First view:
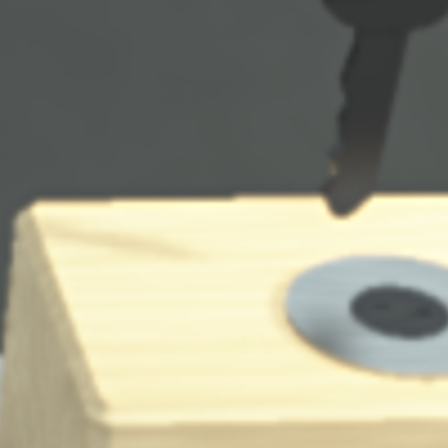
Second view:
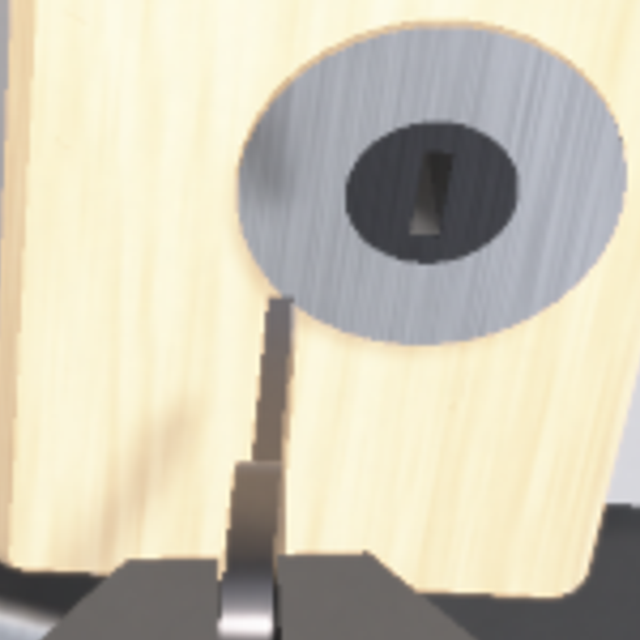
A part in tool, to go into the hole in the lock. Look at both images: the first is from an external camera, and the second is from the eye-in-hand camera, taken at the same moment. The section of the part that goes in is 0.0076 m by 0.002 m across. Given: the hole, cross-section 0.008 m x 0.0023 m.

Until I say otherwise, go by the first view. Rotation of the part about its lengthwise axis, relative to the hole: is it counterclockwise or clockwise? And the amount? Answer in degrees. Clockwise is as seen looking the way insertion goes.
counterclockwise, 7°
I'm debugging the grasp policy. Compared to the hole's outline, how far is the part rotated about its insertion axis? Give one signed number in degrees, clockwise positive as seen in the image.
-7°
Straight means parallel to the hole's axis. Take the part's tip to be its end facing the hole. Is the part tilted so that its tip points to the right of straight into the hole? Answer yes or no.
no
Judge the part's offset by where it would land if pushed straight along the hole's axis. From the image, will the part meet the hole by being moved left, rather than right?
No
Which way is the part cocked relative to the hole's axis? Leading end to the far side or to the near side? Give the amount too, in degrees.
near side, 7°
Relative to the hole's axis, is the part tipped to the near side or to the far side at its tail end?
far side
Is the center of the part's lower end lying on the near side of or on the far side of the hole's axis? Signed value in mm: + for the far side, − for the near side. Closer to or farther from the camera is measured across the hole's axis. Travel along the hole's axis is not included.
+8.5
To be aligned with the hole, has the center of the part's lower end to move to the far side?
no
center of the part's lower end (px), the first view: [338, 215]
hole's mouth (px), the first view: [400, 312]
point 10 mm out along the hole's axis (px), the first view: [410, 248]
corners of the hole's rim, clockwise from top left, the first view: [369, 308], [427, 307], [432, 316], [373, 317]
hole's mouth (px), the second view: [431, 193]
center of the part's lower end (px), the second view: [282, 319]
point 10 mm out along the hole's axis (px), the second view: [442, 271]
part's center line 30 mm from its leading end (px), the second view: [262, 561]
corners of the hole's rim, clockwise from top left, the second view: [424, 150], [454, 152], [439, 235], [410, 233]
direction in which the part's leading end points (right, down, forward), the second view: [0.05, -0.51, 0.86]
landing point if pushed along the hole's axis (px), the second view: [279, 252]
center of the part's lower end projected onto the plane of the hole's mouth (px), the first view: [330, 268]
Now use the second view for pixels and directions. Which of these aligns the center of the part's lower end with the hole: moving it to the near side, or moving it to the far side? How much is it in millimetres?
near side, 4.3 mm
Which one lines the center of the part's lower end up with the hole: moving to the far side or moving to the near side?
near side
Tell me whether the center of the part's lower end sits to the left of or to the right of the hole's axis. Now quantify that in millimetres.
left, 12.3 mm
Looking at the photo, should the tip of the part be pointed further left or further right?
It should be pointed further left.
